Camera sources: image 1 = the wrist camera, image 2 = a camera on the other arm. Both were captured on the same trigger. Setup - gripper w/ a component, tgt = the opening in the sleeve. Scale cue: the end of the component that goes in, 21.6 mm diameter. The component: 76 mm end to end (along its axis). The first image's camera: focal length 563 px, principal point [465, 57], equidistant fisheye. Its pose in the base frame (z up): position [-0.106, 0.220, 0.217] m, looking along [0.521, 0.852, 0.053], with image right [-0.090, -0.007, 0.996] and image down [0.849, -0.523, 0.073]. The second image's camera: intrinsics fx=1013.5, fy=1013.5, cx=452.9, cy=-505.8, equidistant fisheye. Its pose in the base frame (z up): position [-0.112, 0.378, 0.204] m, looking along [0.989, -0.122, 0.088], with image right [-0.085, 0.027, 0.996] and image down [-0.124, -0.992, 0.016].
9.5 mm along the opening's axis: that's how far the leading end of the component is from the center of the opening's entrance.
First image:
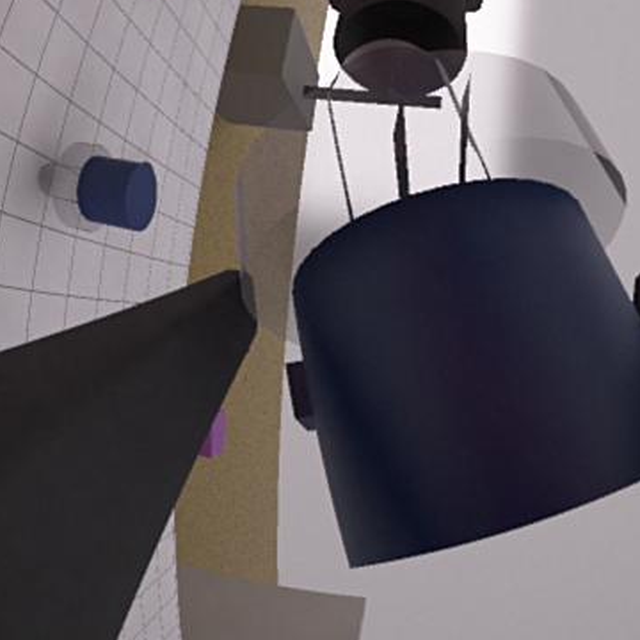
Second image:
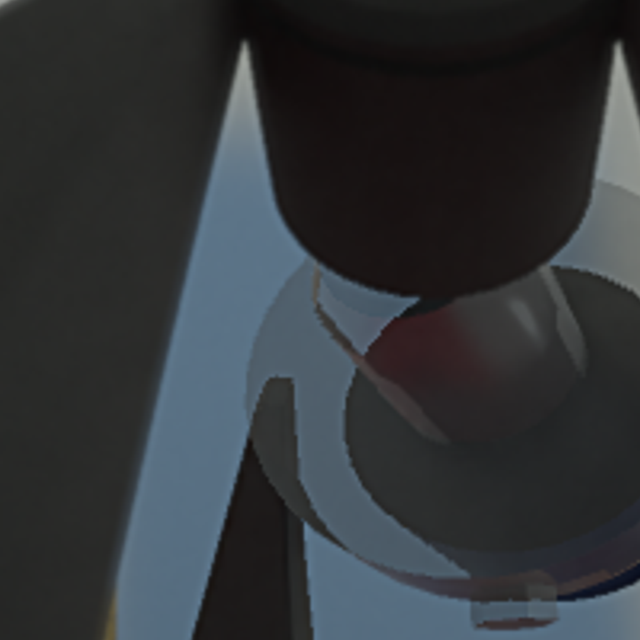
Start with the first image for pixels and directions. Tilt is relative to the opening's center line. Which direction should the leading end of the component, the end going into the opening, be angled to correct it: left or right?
right
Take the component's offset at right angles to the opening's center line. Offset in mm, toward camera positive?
1.4 mm
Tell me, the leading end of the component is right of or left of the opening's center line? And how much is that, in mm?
left, 2.5 mm
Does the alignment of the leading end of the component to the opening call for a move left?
no
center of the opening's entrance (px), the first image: [399, 50]
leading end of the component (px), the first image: [383, 75]
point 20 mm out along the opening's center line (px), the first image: [392, 125]
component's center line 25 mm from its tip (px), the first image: [415, 183]
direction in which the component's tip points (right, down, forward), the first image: [-0.29, -0.62, 0.72]
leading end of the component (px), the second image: [406, 242]
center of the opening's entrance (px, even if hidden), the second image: [432, 169]
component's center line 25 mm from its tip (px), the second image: [476, 350]
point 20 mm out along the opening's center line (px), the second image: [432, 280]
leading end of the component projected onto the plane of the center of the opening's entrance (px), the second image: [403, 185]
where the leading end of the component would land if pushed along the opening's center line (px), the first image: [387, 43]
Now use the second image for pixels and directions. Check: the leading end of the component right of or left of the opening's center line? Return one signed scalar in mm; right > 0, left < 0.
-2.4
